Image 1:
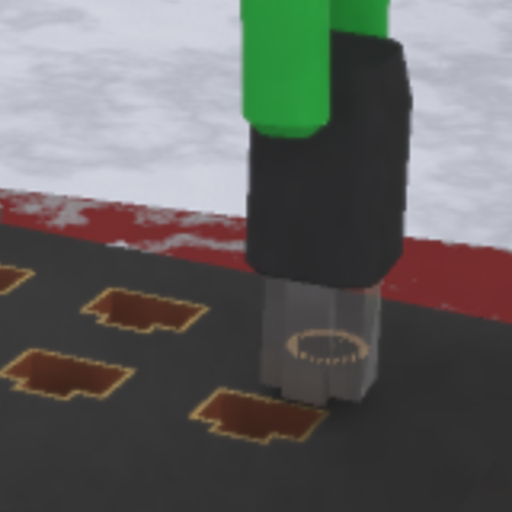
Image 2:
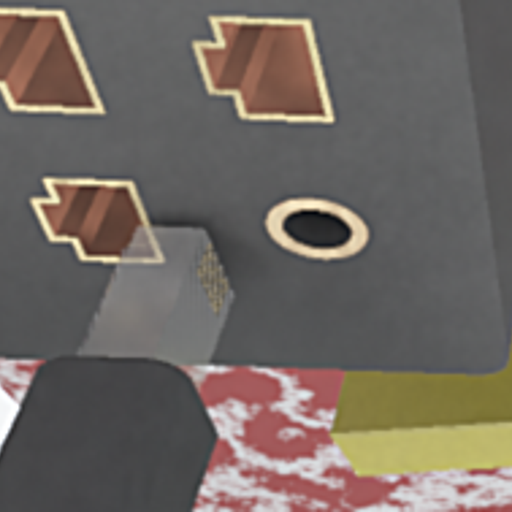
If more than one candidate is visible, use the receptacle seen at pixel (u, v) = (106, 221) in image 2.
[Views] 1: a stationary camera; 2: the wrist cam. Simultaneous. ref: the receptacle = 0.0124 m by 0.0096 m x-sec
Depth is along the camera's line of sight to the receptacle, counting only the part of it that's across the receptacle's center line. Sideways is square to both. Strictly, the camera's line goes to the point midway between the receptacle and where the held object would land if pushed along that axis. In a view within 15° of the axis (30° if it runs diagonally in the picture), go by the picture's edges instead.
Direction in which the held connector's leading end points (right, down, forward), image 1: [-0.06, 0.92, 0.38]
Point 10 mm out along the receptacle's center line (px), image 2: (66, 311)
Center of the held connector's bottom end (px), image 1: (318, 383)
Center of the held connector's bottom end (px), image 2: (188, 259)
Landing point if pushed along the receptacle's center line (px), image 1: (317, 395)
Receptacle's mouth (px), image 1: (259, 414)
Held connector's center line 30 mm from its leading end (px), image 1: (330, 133)
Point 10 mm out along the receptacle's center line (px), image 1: (263, 332)
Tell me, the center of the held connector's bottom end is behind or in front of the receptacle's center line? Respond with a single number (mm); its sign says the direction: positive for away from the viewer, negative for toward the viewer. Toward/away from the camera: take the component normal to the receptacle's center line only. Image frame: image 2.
0.2
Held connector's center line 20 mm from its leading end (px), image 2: (110, 451)
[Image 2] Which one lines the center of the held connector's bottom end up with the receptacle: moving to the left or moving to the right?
Left
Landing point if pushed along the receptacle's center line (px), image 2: (193, 247)
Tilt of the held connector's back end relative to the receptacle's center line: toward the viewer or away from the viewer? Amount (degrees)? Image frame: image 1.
Toward, 1 deg
